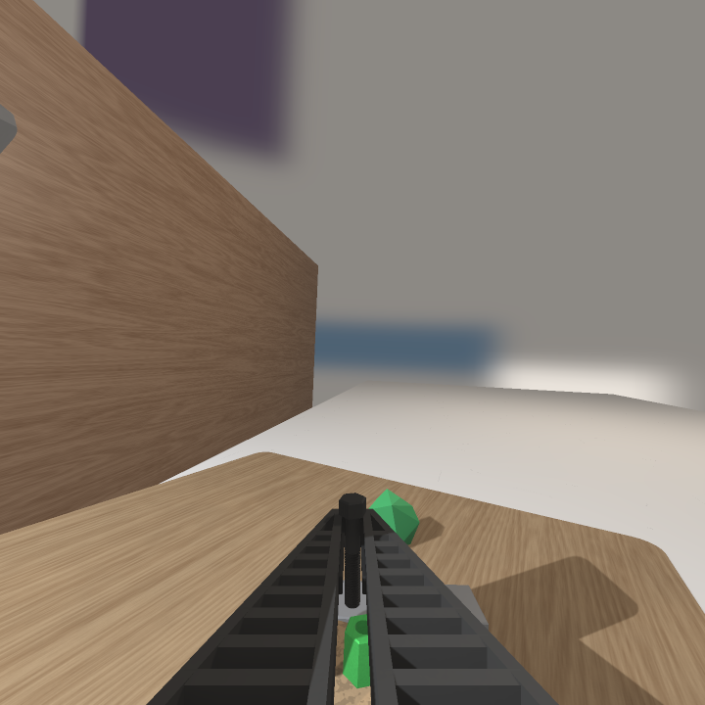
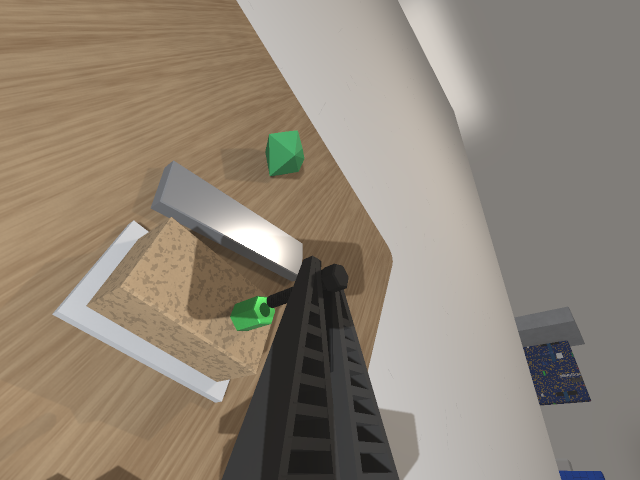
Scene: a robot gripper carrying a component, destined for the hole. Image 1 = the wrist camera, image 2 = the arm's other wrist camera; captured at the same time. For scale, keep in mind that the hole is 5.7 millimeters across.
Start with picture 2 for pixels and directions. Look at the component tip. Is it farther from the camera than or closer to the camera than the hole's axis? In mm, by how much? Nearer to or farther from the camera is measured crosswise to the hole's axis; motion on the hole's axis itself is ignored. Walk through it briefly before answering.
Picture 2: leading end at (271, 301), hole at (264, 309)
Picture 1: leading end at (352, 603), hole at (363, 627)
Let g be the gap along the axis, d the offset away from picture 2's camera, and s the offset downward in picture 2
s ≈ -2.0 mm
In picture 2 it looks 3.0 mm out along the axis: 0.72 g + 0.69 d + 0.01 s = 3.0
In picture 1 it looks -3.9 mm across the axis (right is positive): 0.82 d + 0.57 s = -3.9
Solving: g = 7.4 mm, d = -3.4 mm
Answer: Closer, 3.4 mm
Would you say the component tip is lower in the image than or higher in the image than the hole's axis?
Higher
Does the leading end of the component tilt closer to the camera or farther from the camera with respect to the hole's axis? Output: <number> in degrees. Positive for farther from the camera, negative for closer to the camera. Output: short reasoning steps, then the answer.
Leading end at (271, 301)
30 mm back along its center line: (333, 278)
If it were straight, that would be at (335, 279)
The difference has a component of 1.8 px closer to the camera
At about 1.59 px/mm, that's 1.8 / 1.59 = 1.1 mm
Its rear end leans asin(1.1 / 30) = 2° that way, so its leading end points farther from the camera
Answer: 2
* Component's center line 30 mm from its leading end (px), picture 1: (352, 508)
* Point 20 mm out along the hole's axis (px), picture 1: (366, 563)
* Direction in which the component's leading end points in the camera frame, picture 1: [0.00, 1.00, 0.00]
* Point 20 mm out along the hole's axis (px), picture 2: (303, 296)
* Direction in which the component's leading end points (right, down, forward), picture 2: [-0.76, 0.35, 0.55]
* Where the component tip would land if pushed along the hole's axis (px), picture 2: (257, 306)
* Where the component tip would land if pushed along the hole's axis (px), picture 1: (351, 626)
